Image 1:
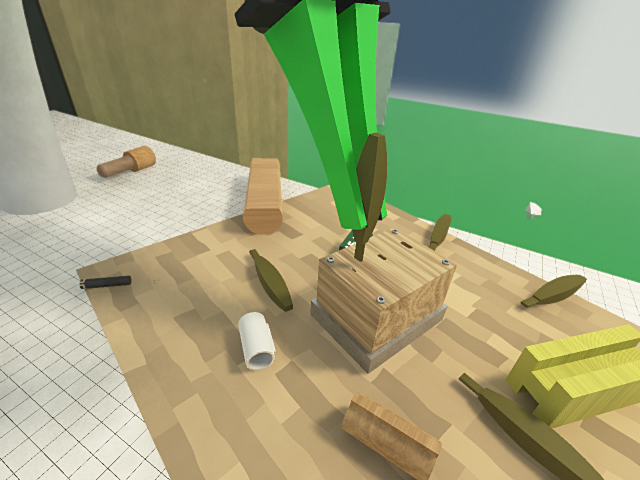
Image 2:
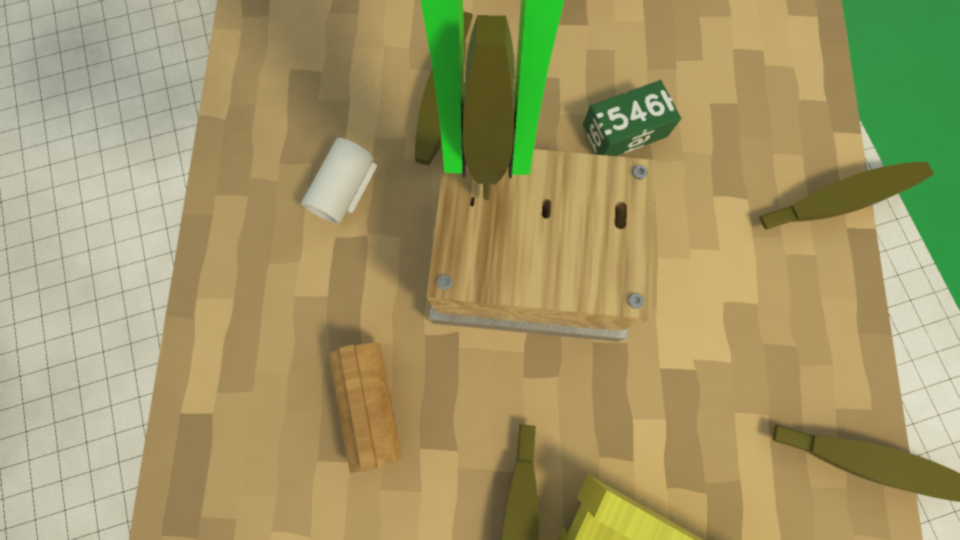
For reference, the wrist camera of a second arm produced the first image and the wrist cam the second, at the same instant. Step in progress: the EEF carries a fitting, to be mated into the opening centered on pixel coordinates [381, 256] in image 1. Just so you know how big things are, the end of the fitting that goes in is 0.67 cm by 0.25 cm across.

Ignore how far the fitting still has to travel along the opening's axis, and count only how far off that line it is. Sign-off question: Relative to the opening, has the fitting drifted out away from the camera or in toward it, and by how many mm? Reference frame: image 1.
In toward the camera, 15 mm
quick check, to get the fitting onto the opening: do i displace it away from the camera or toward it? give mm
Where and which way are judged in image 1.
away from the camera, 15 mm
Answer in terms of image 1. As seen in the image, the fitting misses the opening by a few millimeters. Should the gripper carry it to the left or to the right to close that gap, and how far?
To the right, 15 mm
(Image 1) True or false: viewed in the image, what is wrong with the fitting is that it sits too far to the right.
False
